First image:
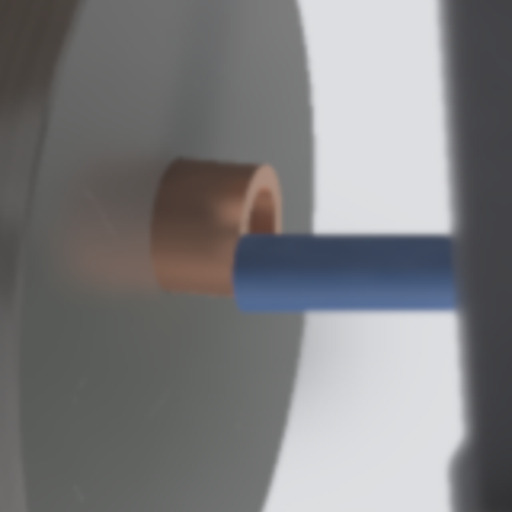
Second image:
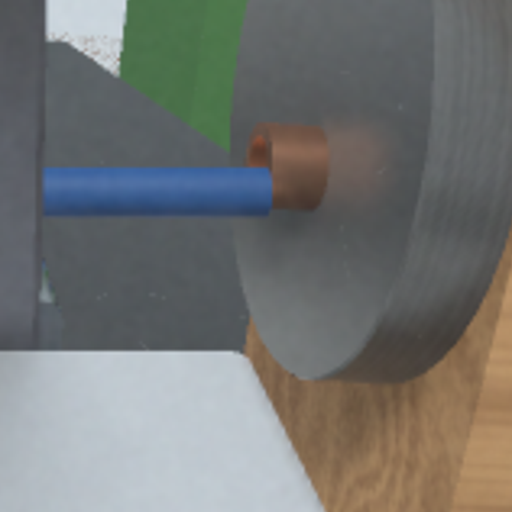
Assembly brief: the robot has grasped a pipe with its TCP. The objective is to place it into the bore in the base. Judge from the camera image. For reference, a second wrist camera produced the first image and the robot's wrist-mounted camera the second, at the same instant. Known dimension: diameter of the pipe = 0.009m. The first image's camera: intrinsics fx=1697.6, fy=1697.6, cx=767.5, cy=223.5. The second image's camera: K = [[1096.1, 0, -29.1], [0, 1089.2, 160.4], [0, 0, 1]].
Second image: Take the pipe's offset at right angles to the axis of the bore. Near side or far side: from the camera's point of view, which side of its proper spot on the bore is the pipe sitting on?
Near side

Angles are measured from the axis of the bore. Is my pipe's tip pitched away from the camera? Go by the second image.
No.
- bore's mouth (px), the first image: (261, 231)
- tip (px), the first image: (244, 272)
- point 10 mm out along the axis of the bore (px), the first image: (341, 238)
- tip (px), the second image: (265, 192)
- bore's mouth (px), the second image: (257, 164)
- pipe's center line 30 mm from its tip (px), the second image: (98, 192)
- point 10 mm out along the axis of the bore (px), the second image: (206, 161)
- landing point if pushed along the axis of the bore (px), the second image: (281, 193)
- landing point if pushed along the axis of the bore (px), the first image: (219, 270)

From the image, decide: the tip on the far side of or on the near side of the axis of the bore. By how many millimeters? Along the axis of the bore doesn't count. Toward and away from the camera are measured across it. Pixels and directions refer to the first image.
near side, 14.5 mm
